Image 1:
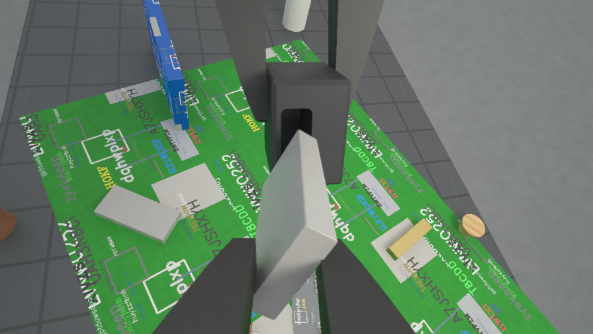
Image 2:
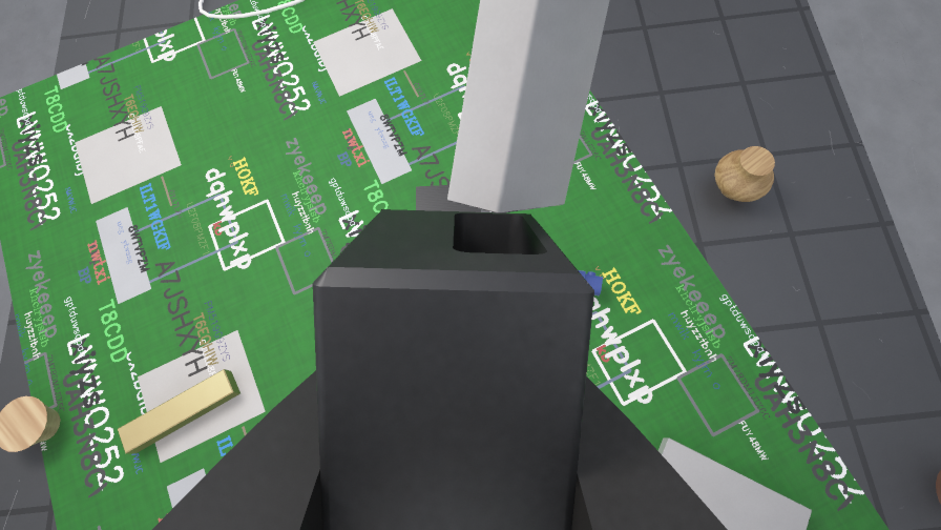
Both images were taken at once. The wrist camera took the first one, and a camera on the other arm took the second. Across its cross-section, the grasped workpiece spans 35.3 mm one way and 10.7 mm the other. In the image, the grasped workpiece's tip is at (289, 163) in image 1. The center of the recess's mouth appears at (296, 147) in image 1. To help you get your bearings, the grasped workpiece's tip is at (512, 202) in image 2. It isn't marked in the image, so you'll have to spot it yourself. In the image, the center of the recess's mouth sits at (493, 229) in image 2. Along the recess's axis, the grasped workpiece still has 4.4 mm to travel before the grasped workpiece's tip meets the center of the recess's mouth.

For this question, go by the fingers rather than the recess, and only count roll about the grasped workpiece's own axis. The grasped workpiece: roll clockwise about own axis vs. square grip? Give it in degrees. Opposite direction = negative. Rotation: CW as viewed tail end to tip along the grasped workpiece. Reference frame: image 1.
30

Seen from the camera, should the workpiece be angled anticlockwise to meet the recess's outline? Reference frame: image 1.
Yes

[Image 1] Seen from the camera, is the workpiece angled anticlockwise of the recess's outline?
No

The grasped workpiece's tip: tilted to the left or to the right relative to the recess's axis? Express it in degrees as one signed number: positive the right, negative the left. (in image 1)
7

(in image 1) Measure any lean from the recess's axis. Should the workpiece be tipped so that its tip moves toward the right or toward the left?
Its tip should move toward the left.

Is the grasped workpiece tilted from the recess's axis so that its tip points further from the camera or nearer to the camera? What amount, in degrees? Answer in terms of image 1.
further, 3°

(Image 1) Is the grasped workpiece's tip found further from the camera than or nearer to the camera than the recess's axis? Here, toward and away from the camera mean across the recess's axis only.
further

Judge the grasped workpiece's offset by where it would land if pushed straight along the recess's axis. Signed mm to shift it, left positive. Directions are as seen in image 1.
-6.0 mm

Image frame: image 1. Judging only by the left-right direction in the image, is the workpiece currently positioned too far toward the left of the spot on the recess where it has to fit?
Yes
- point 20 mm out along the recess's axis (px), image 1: (303, 164)
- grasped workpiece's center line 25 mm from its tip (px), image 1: (289, 187)
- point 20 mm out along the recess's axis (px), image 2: (498, 122)
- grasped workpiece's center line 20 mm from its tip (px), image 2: (532, 101)
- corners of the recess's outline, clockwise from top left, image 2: (454, 212), (521, 214), (550, 255), (452, 252)
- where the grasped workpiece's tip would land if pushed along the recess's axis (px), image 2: (511, 224)
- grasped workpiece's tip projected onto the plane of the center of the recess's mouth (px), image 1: (287, 159)
